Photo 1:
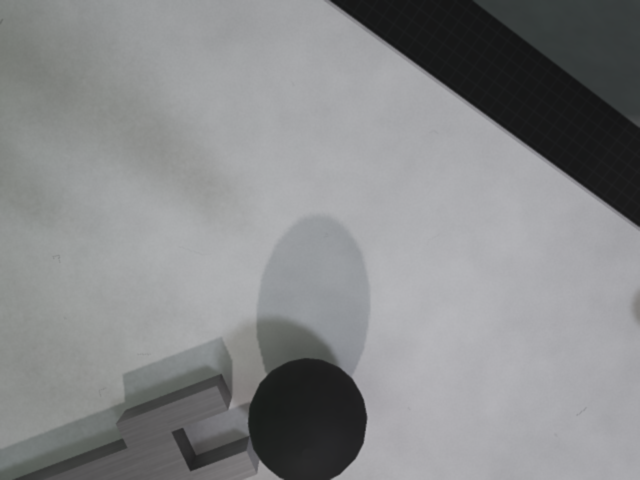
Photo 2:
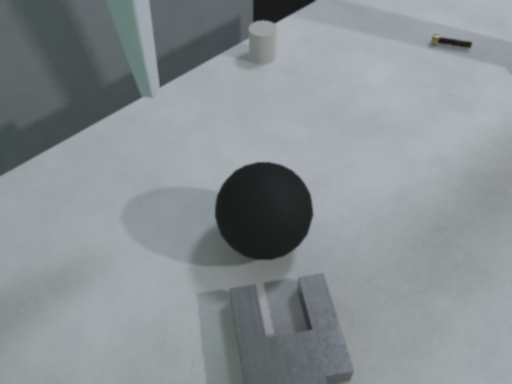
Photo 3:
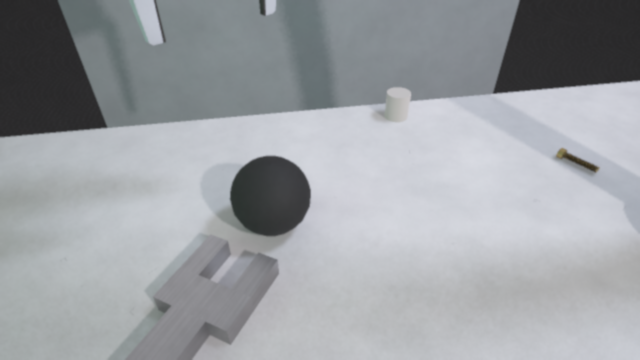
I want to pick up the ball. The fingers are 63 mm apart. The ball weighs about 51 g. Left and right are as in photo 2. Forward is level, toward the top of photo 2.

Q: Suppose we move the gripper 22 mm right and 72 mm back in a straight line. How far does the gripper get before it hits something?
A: All the way
